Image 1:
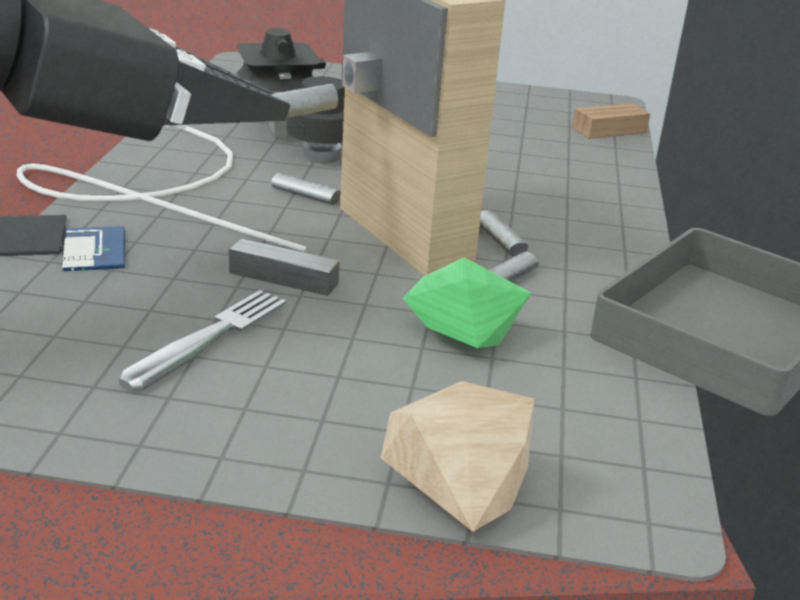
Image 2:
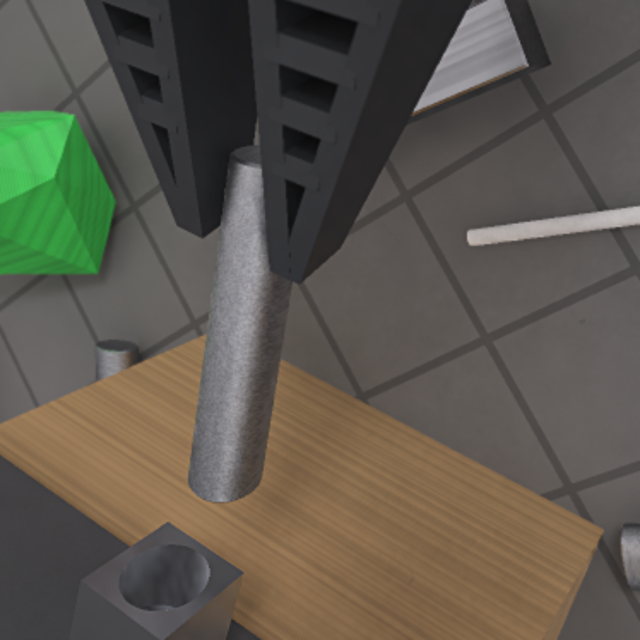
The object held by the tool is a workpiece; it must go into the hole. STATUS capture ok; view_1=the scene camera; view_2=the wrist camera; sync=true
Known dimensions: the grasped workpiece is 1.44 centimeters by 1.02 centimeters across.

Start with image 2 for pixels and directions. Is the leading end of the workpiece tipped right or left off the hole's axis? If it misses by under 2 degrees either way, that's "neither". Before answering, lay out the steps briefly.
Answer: Leading end at (225, 478)
30 mm back along its center line: (252, 286)
If it were straight, that would be at (272, 294)
The difference has a component of 20.9 px left
At about 7.39 px/mm, that's 20.9 / 7.39 = 2.8 mm
Its rear end leans asin(2.8 / 30) = 5° that way, so its leading end points right
Answer: Right
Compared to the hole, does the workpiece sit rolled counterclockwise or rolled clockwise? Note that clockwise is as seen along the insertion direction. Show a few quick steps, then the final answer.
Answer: Across its leading end, its midline runs from (196, 468) to (254, 488)
Matched to the hole, that would run from (199, 465) to (251, 491)
So it's rolled about 13° counterclockwise
Answer: Counterclockwise
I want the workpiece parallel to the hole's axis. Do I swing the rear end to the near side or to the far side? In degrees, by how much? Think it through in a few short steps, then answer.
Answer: Leading end at (225, 478)
30 mm back along its center line: (252, 286)
If it were straight, that would be at (272, 294)
The difference has a component of 4.9 px to the far side
At about 2.92 px/mm, that's 4.9 / 2.92 = 1.7 mm
Its rear end leans asin(1.7 / 30) = 3° that way, so its leading end points to the near side
Answer: Near side, 3 degrees
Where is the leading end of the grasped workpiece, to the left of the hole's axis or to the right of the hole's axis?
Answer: Right
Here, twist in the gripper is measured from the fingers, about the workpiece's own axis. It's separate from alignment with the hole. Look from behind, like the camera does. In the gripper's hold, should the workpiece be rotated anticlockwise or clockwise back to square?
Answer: It should be rotated clockwise by 13 degrees.
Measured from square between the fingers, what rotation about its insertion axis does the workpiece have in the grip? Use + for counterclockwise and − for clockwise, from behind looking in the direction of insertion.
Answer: 13°
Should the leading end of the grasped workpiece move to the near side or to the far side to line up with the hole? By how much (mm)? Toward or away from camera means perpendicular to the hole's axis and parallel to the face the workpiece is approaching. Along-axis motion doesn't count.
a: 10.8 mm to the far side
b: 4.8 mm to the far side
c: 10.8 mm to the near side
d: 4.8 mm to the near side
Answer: c
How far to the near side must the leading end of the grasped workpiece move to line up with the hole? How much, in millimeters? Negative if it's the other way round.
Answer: +10.8
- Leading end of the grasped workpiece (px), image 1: (333, 96)
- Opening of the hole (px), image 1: (348, 74)
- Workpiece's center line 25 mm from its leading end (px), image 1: (297, 102)
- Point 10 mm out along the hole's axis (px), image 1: (333, 75)
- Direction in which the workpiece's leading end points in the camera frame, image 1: [0.78, -0.26, 0.56]
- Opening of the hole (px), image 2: (165, 576)
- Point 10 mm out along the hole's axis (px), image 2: (179, 517)
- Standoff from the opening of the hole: 10.4 mm
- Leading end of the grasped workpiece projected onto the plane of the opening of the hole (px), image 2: (210, 535)
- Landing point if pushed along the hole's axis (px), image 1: (348, 94)
